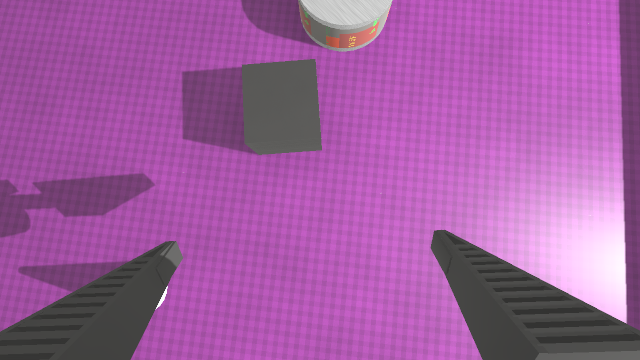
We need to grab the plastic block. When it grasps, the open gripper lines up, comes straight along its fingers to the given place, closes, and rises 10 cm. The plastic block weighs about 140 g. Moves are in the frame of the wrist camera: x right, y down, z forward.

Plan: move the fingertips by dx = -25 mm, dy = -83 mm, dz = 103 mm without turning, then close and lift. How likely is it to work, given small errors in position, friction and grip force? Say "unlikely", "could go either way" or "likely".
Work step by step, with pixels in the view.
Open fingertips: (218, 116) and (346, 109)
Their height above the table: 26 mm
Way in: clear.
The fingers overlap it by 22 mm from their tips.
Width at the pads: 58 mm
Once gripped, the pads press on it head-on.
Weight: about 140 g
Center of mass: (284, 110)
The pads can hold that.
Answer: likely

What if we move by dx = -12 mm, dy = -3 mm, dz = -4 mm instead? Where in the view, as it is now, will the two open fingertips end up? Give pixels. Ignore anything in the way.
(145, 244) and (405, 233)

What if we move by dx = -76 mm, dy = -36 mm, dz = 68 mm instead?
(125, 170) and (278, 163)

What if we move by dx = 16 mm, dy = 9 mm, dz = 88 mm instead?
(263, 229) and (402, 223)

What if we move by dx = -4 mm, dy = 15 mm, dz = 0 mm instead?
(171, 283) and (423, 274)

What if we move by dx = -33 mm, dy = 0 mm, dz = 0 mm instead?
(103, 249) and (353, 239)

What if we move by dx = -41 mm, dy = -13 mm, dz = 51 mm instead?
(159, 207) and (330, 199)

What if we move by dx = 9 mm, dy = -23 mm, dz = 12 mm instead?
(212, 194) and (438, 184)

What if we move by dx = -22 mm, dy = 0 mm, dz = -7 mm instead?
(116, 254) and (383, 243)
